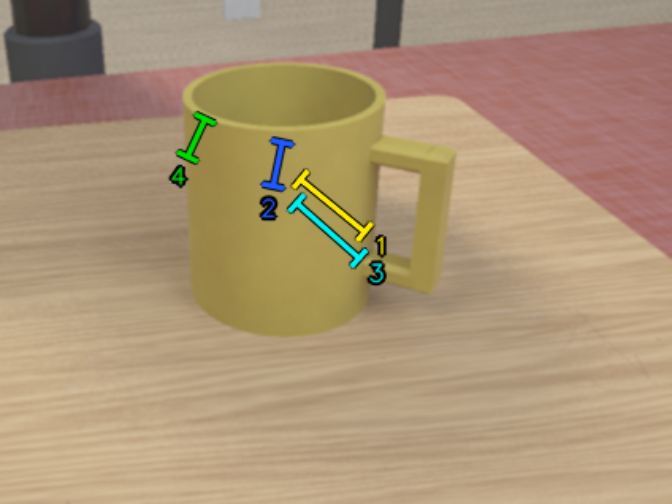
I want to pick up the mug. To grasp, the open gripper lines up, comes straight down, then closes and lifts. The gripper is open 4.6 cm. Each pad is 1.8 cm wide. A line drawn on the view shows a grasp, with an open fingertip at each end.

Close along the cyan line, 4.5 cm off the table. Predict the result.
It's held firmly, and lifts cleanly.
